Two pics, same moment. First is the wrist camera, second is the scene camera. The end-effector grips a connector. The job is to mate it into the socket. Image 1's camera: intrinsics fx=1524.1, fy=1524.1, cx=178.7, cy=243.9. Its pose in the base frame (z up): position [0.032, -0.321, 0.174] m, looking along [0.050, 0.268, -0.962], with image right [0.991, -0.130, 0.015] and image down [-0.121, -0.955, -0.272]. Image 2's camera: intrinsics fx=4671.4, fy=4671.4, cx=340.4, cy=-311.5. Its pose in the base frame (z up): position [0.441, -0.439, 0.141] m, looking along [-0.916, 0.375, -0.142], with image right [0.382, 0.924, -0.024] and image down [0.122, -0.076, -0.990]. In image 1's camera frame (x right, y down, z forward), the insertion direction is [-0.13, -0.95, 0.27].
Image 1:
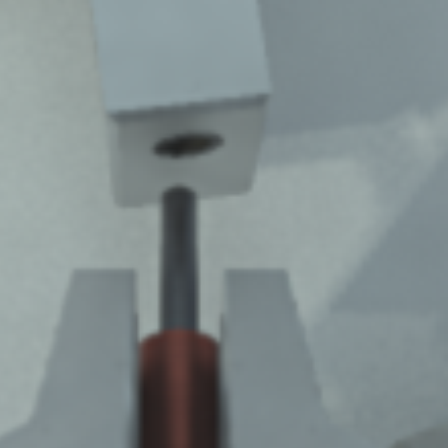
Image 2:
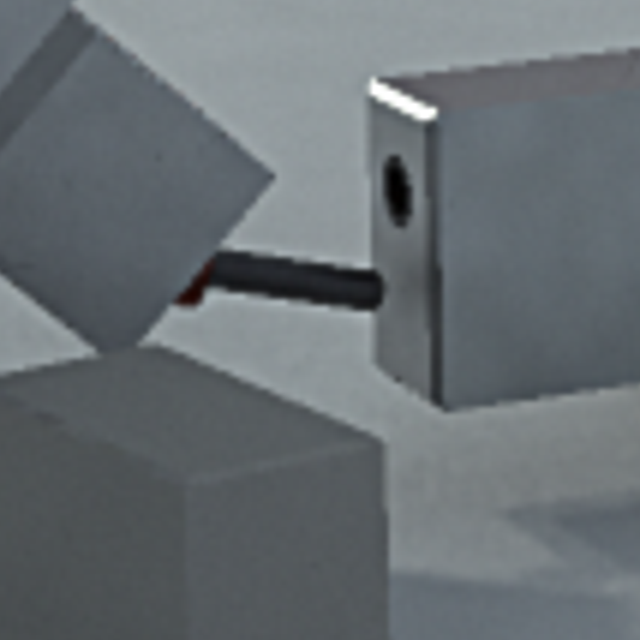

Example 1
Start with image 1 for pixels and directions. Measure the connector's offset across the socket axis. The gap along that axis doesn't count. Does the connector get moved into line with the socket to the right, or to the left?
right

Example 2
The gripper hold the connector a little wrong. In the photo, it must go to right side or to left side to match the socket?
Right side

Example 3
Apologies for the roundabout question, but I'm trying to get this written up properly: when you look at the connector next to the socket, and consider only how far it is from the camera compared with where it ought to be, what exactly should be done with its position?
Move it closer to the camera

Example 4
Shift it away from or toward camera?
Toward

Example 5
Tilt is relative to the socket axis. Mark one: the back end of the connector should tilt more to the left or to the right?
right

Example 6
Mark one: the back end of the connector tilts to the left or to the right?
left

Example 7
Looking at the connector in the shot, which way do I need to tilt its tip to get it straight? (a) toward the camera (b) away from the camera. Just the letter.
a

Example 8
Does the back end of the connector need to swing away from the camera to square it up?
Yes
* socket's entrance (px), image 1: (188, 145)
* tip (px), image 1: (179, 192)
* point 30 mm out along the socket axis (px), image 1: (230, 443)
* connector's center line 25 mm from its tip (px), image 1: (179, 411)
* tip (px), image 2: (380, 292)
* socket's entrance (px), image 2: (397, 191)
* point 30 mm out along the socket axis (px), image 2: (100, 229)
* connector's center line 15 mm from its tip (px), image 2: (230, 270)
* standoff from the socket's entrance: 1.6 mm
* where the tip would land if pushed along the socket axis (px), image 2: (395, 290)
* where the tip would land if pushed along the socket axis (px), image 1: (177, 177)

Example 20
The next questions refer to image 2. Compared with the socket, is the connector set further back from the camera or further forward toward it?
Further back

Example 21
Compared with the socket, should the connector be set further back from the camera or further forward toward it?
Further forward

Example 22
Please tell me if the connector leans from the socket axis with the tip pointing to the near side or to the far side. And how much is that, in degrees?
near side, 4°

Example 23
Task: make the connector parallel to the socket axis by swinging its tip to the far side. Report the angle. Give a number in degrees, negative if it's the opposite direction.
+4
